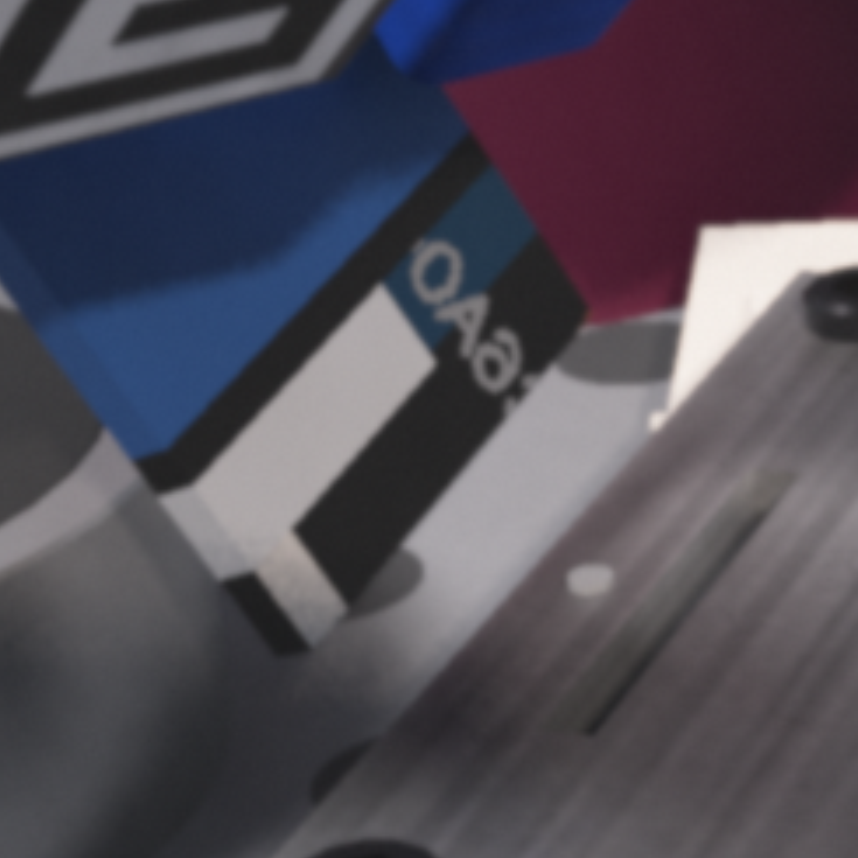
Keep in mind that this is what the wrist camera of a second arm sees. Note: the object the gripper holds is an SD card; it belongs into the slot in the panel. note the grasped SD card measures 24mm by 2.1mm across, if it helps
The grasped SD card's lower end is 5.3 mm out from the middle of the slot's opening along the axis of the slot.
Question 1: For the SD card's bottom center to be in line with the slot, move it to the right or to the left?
right
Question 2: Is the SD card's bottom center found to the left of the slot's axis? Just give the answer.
yes
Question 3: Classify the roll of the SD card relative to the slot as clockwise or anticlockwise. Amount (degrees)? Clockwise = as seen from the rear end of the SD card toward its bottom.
clockwise, 9 degrees
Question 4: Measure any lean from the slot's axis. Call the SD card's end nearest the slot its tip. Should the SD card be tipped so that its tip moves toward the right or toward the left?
Its tip should move toward the left.
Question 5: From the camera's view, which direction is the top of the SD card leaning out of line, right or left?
Left
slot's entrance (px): (678, 592)
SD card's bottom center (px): (446, 479)
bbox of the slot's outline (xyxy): [536, 468, 801, 736]
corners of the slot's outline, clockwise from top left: (751, 468), (801, 473), (593, 736), (536, 730)
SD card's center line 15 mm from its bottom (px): (244, 191)
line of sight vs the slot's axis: 63 degrees
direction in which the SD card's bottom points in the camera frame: [0.47, 0.80, 0.37]
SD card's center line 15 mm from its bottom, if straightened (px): (407, 147)
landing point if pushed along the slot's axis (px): (459, 589)
